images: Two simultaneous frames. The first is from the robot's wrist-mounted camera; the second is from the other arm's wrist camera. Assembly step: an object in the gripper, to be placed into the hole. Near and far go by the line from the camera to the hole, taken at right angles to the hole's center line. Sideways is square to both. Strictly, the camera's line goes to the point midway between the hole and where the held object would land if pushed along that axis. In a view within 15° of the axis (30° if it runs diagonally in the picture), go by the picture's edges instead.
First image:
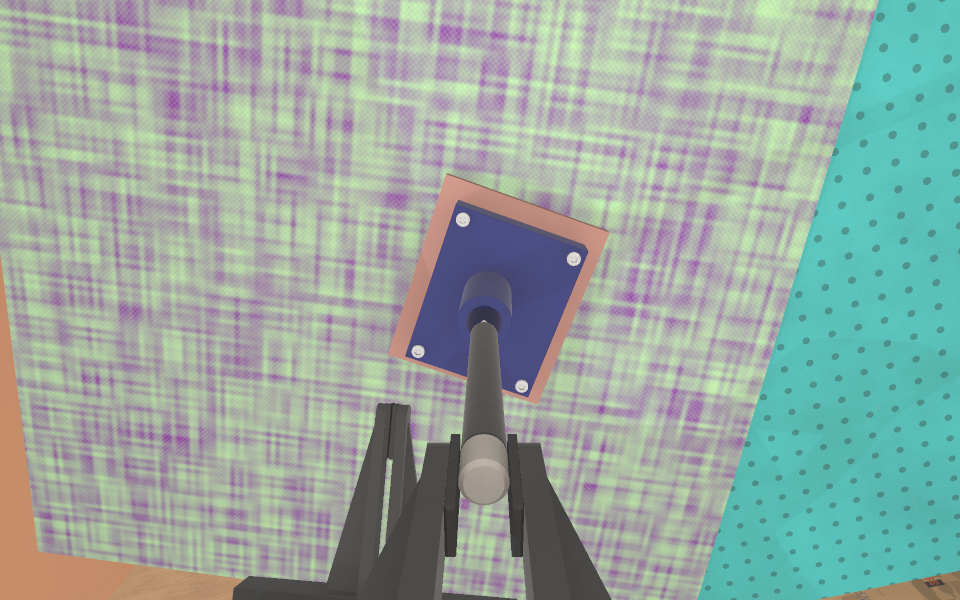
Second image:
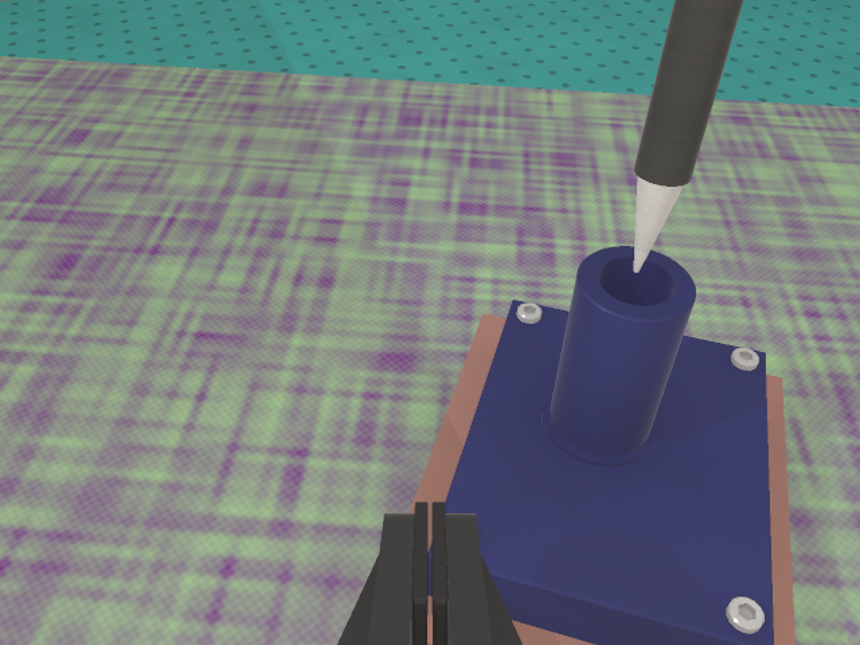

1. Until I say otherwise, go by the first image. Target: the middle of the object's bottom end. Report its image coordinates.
(484, 321)

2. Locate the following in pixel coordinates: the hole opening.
(484, 322)

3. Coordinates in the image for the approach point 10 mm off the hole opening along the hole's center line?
(483, 331)

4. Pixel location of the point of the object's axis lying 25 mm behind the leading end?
(484, 337)

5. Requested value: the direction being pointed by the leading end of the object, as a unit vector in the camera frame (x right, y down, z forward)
[0.00, -0.21, 0.98]

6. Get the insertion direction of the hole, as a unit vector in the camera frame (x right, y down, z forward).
[0.04, -0.30, 0.95]

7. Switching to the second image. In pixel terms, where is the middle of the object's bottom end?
(636, 271)

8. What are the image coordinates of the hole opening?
(636, 280)

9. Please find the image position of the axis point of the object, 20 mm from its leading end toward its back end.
(660, 179)

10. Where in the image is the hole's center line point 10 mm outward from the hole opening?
(647, 239)

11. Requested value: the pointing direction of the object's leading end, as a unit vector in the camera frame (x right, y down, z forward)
[-0.06, 0.79, 0.62]

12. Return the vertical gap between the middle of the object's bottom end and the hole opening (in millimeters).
1.4

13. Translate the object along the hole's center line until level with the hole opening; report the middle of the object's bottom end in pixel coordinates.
(634, 276)

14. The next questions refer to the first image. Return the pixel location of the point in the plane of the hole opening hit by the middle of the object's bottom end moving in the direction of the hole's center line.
(484, 319)

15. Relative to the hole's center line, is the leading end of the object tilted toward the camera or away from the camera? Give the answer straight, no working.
away

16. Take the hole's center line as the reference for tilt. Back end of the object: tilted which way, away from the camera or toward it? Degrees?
Toward the camera, 5°

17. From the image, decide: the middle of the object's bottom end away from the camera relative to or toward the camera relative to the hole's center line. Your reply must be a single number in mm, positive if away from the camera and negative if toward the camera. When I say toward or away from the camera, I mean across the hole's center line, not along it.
-1.2

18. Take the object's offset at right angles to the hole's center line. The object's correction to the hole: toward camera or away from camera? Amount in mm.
Away from camera, 1.2 mm.

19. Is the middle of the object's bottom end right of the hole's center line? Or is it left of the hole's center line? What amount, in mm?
0.2 mm left

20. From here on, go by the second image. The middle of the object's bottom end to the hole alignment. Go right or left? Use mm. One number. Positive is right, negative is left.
0.5

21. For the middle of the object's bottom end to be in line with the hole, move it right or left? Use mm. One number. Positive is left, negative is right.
-0.5

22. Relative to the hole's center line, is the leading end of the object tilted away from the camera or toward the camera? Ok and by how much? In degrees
5 degrees toward

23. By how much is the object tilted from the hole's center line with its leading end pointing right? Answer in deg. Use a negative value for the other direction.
0
